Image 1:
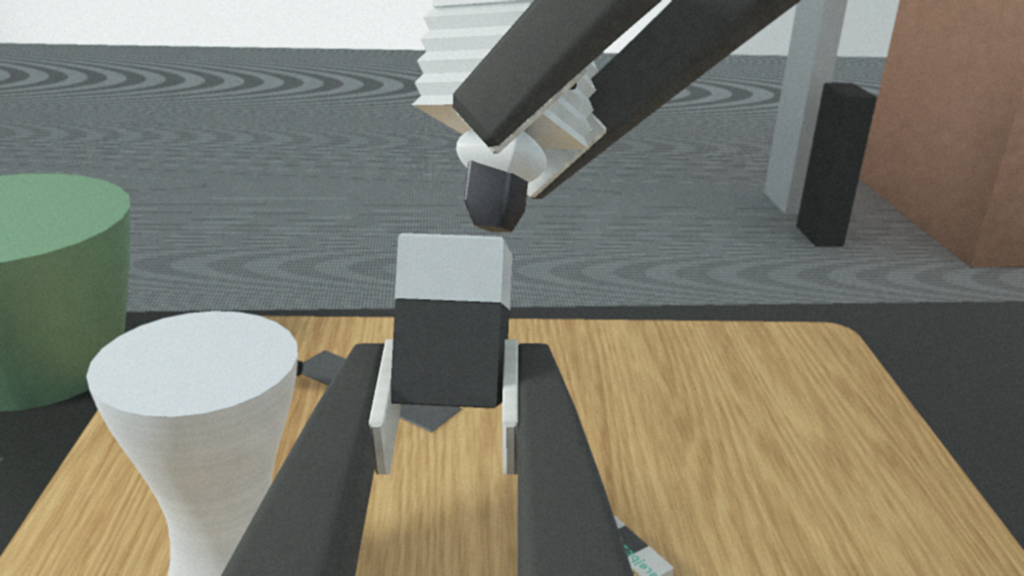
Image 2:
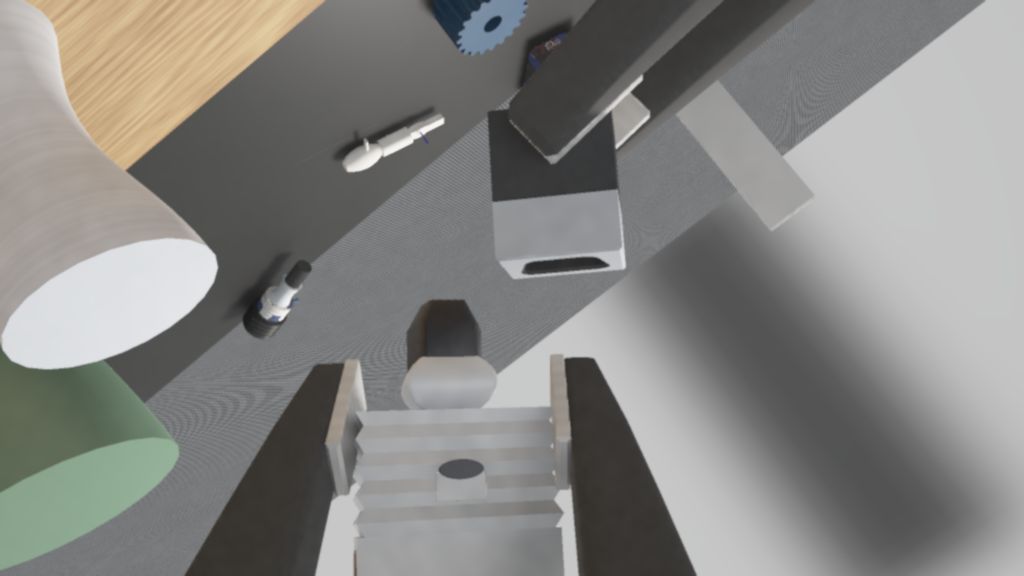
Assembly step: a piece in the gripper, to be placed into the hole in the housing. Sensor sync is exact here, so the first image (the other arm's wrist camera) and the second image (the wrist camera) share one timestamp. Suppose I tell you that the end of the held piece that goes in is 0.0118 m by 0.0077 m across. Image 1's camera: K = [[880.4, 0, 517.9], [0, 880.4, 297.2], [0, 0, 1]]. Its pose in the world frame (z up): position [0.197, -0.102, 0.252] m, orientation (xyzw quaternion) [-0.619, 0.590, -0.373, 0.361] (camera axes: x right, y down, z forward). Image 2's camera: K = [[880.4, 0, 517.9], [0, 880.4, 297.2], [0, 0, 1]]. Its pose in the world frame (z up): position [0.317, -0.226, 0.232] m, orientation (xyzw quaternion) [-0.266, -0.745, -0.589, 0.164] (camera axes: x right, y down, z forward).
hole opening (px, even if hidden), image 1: (459, 243)
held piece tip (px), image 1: (494, 229)
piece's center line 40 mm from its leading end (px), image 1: (519, 3)
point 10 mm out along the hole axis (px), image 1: (462, 178)
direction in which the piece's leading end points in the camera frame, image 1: [-0.11, 0.99, -0.06]
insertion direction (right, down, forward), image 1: [-0.04, 1.00, -0.07]
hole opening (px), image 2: (563, 265)
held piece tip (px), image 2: (445, 303)
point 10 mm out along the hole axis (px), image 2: (567, 328)
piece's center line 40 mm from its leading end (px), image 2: (454, 572)
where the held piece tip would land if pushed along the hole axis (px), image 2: (444, 271)
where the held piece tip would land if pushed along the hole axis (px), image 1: (493, 258)
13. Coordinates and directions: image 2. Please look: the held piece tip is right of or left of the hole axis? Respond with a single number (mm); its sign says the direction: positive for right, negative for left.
-19
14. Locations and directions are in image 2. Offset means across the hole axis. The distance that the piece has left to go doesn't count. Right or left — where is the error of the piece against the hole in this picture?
Left
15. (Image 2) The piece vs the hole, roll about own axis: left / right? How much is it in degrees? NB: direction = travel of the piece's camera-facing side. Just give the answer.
right, 20.7°
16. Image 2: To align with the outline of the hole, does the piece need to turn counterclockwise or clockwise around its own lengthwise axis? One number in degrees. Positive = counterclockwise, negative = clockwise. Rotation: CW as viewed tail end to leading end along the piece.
20.7
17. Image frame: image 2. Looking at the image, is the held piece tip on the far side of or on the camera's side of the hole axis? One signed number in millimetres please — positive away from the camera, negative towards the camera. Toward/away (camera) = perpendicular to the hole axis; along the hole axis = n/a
-1
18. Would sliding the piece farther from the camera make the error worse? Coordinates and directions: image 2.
No
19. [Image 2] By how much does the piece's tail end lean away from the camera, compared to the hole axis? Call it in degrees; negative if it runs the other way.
-3.8
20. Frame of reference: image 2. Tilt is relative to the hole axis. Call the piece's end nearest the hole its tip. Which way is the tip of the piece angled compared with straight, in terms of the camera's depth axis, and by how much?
Away from the camera, 3.8°
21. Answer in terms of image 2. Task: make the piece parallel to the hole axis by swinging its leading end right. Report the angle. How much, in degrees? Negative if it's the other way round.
-0.4
